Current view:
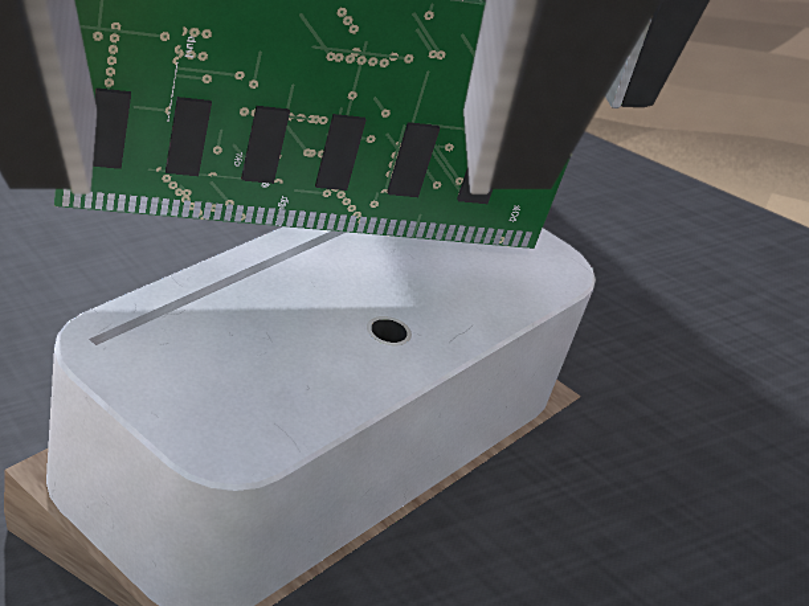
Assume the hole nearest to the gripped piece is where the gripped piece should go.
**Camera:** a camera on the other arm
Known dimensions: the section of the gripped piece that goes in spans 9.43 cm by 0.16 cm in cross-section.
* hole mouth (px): (286,255)
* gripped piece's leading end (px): (304,226)
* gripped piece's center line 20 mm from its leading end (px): (327,135)
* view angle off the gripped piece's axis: 57°
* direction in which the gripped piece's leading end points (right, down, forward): [-0.19, 0.74, 0.64]
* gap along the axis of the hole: 7 mm
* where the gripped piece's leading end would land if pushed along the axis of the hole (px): (298,254)
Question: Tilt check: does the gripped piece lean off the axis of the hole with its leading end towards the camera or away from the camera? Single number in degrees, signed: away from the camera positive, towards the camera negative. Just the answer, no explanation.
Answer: -1
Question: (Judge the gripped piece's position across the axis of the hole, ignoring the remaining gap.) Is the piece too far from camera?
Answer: Yes
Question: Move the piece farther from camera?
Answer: No
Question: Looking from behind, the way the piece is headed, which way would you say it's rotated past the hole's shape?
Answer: Clockwise.
